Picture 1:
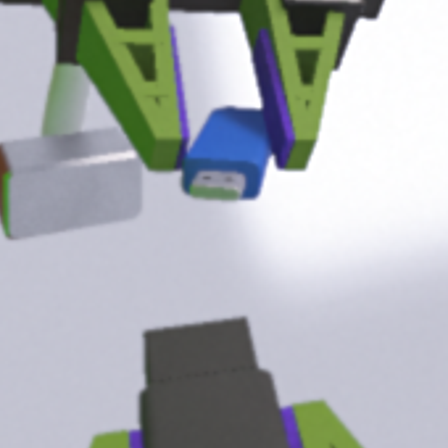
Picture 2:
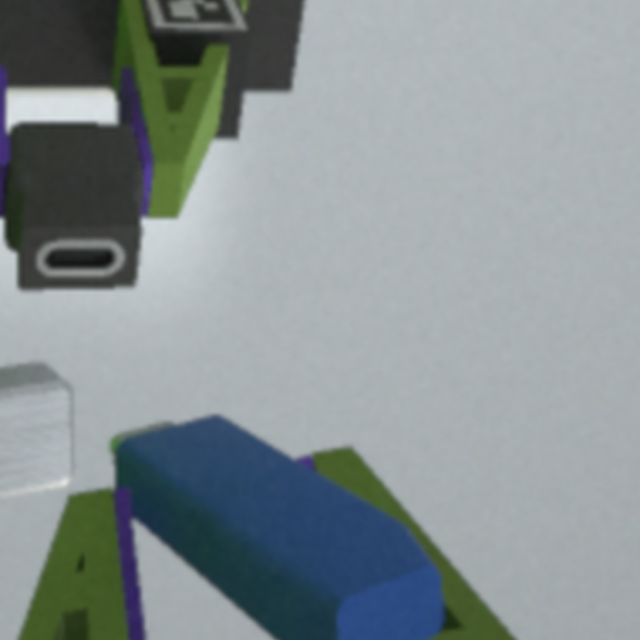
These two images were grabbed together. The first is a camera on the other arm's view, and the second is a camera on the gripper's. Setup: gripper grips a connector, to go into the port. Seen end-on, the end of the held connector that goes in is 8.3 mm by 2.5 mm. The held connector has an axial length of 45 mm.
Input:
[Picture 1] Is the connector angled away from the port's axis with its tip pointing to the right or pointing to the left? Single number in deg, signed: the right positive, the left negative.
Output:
-13
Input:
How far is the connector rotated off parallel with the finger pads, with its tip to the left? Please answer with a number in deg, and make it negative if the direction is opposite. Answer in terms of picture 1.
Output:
21
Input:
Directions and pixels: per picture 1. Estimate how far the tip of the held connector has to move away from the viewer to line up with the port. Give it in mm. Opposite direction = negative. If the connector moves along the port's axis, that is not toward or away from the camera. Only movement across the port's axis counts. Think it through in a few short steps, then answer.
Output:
Picture 1: tip at (214, 193), port at (195, 344)
Picture 2: tip at (142, 438), port at (80, 258)
Let g be the gap along the axis, d the offset away from picture 1's camera, and s the offset to the right in picture 1
s ≈ 7.1 mm
In picture 1 it looks 21.0 mm out along the axis: 0.8 g - 0.61 d + 0.02 s = 21.0
In picture 2 it looks 4.4 mm across the axis (right is positive): 0.33 d + 0.95 s = 4.4
Solving: g = 20.7 mm, d = -7.1 mm
Answer: 7.1
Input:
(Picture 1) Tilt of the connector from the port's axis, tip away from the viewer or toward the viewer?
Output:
toward
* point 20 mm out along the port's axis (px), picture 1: (178, 238)
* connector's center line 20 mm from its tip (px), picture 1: (230, 155)
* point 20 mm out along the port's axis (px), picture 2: (93, 374)
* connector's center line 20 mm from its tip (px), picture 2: (232, 502)
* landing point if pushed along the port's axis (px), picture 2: (122, 312)
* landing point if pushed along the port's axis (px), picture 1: (238, 299)
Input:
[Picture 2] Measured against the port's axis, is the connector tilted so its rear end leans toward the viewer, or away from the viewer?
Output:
toward
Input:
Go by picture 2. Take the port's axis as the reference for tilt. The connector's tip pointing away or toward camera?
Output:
away
